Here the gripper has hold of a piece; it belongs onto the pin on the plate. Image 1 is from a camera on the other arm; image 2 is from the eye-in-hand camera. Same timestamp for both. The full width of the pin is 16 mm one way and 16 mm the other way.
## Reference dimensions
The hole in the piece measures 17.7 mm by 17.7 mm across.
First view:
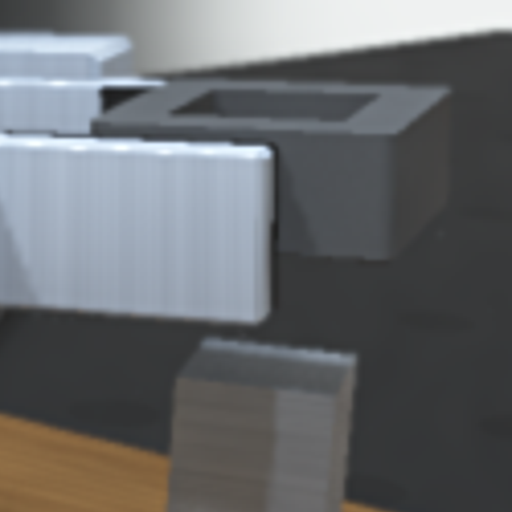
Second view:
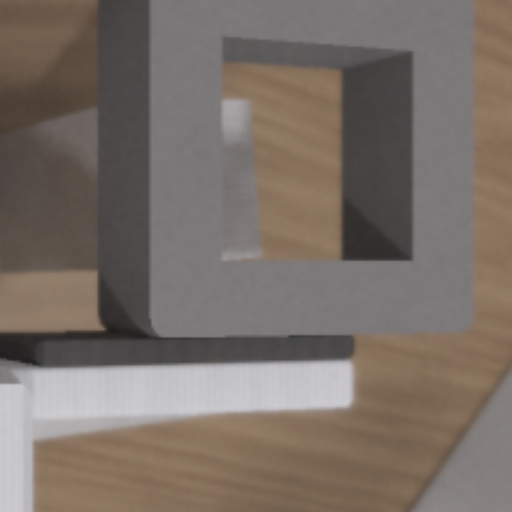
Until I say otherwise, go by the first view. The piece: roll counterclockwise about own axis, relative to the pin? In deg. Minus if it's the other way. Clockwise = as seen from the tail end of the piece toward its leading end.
-4.9
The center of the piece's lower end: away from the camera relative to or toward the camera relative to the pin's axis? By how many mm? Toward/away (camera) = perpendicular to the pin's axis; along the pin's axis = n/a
Away, 0.9 mm
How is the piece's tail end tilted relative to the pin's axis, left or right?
Left
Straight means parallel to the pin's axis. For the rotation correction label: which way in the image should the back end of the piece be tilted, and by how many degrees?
Right, 3.7°
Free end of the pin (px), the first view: [267, 366]
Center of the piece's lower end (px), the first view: [274, 223]
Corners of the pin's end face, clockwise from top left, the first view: [205, 338], [356, 356], [335, 396], [175, 377]
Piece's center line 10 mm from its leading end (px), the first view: [275, 126]
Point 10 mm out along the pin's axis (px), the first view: [275, 273]
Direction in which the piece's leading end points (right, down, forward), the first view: [0.03, 0.97, 0.24]
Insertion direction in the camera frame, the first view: [-0.04, 0.97, 0.25]
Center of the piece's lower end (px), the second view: [254, 163]
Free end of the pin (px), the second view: [186, 182]
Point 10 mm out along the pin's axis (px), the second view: [234, 175]
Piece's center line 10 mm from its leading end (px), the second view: [307, 154]
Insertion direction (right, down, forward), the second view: [-0.47, 0.01, 0.88]
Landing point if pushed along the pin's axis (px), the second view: [179, 175]
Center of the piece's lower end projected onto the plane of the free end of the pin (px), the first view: [262, 363]
